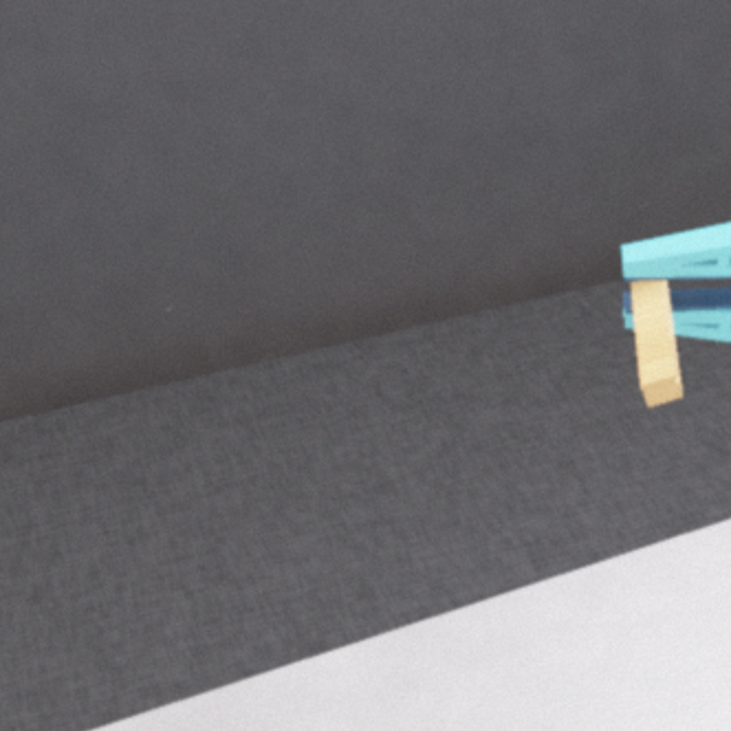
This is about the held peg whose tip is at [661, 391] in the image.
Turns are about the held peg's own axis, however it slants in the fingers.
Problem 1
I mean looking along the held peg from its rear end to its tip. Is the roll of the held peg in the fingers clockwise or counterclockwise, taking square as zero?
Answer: Clockwise
